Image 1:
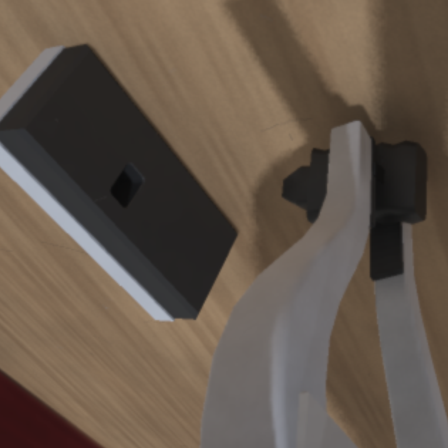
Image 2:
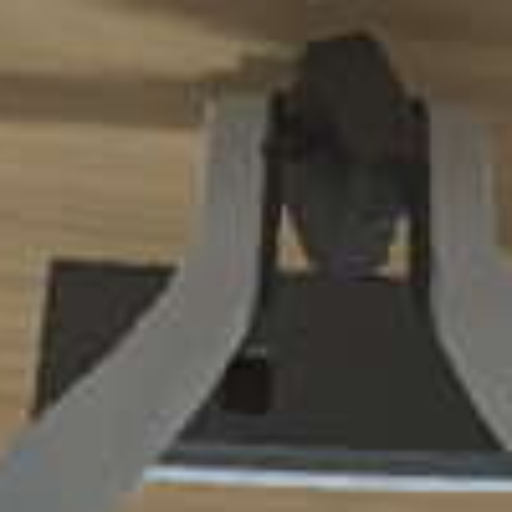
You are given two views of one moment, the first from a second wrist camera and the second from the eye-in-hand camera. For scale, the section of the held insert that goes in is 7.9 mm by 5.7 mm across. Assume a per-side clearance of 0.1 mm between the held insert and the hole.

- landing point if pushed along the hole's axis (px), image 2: (307, 359)
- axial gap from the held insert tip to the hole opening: 35.1 mm
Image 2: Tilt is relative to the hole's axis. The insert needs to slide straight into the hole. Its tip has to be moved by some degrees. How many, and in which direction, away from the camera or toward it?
6.1 degrees, away from the camera.
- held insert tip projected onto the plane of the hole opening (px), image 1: (154, 196)
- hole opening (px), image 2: (247, 380)
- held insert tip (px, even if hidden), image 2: (318, 248)
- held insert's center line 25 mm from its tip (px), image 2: (359, 112)
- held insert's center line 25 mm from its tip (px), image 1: (406, 182)
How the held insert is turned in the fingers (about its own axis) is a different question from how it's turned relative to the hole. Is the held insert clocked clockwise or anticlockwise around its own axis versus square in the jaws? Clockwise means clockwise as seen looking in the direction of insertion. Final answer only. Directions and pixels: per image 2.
anticlockwise
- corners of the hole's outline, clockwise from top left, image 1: (129, 161), (145, 180), (126, 209), (109, 191)
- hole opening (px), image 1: (128, 185)
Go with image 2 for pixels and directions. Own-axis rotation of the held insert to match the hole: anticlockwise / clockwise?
clockwise
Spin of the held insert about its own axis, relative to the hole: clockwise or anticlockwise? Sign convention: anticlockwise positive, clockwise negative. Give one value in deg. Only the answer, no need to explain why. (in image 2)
23.6
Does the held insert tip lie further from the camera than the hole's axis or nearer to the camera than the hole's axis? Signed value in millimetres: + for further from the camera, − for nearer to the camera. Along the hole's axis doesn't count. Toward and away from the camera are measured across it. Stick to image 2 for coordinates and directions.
3.2
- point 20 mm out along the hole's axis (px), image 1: (200, 181)
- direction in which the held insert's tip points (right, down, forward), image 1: [-0.93, 0.10, 0.36]
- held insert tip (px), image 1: (285, 189)
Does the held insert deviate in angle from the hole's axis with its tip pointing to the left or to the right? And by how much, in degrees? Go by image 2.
left, 5.8 deg
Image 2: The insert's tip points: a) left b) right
a
